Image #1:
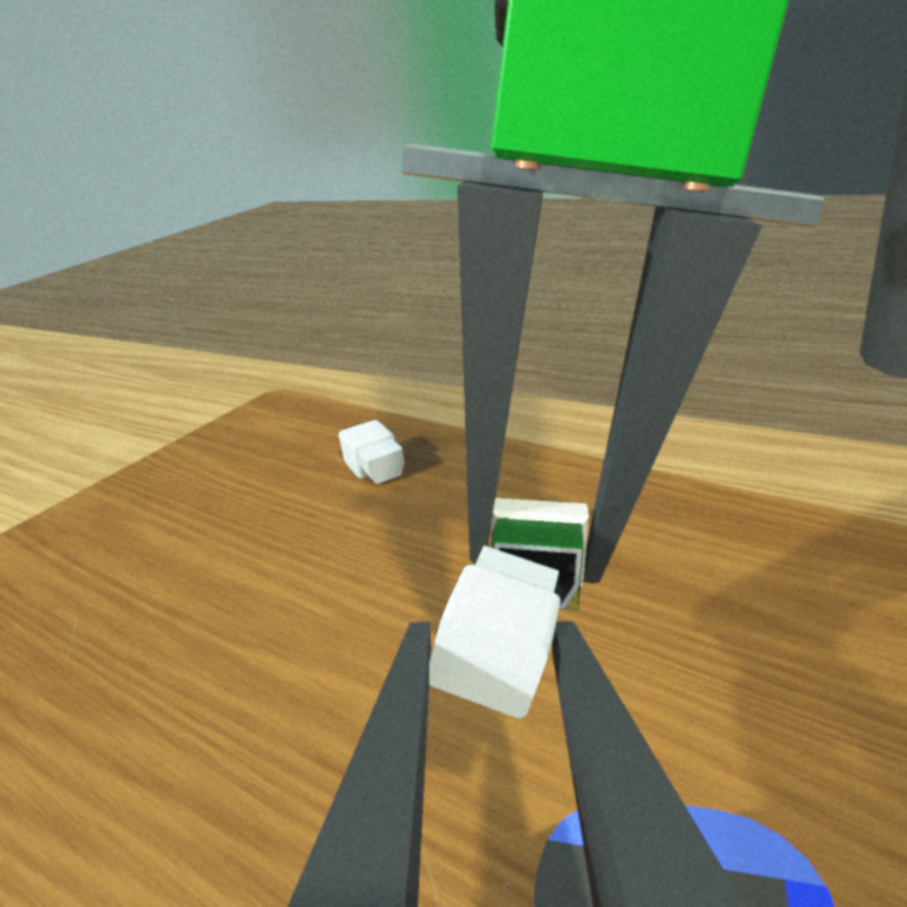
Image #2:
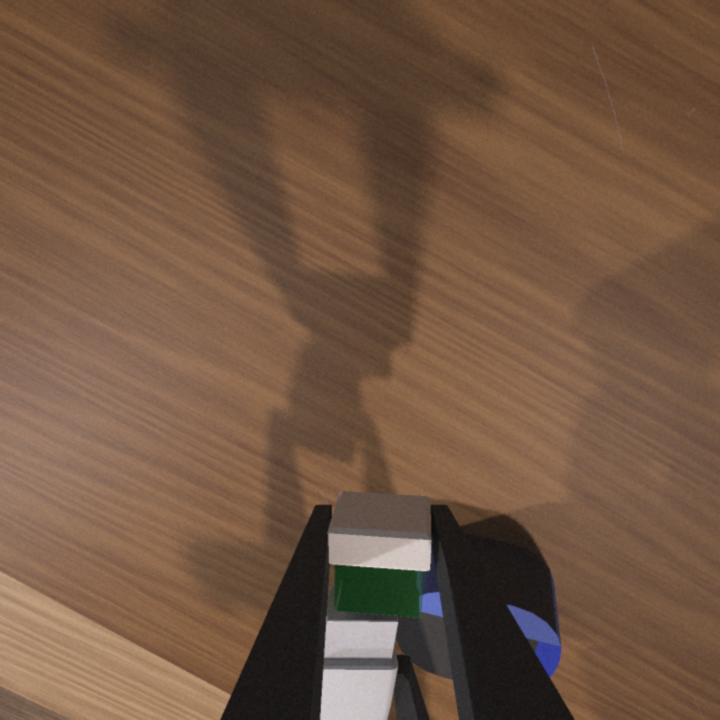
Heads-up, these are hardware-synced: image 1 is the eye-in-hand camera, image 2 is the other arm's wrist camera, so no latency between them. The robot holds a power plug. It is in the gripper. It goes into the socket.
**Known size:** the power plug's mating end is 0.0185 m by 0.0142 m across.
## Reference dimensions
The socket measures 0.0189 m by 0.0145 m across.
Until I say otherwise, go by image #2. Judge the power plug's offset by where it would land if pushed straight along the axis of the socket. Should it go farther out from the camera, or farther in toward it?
Farther in toward the camera, 0.7 mm.
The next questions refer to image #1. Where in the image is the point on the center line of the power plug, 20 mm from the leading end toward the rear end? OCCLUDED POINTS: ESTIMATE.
[497, 629]
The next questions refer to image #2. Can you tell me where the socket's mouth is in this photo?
[380, 593]
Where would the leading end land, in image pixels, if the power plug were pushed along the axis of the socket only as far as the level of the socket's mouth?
[360, 590]
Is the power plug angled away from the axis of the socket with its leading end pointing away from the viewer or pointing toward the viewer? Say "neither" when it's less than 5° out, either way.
neither
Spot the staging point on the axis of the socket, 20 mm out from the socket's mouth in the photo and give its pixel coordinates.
[378, 655]
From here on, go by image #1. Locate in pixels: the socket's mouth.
[536, 576]
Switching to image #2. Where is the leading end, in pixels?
[359, 601]
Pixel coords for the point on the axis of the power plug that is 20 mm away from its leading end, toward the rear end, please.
[351, 659]
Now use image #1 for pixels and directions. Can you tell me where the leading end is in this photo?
[513, 582]
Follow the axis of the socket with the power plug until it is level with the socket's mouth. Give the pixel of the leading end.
[514, 575]
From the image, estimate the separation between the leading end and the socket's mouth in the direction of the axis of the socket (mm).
3.2
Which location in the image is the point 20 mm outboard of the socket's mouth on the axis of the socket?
[533, 621]
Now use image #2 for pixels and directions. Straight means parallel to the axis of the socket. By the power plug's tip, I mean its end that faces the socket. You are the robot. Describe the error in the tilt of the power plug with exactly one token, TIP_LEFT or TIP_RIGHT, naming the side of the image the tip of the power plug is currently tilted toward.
TIP_RIGHT
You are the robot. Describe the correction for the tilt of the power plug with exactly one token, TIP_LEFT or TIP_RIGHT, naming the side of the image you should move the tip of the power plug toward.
TIP_LEFT
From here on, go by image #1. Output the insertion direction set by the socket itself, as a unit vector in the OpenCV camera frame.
[0.13, -0.33, 0.94]
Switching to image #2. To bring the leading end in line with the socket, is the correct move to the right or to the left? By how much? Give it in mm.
5.4 mm right
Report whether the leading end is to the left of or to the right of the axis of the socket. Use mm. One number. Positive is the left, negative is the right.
5.4
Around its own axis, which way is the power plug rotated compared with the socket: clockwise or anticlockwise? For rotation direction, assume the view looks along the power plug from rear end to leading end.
Clockwise
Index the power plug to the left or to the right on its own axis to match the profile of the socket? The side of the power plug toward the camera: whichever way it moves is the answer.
Left
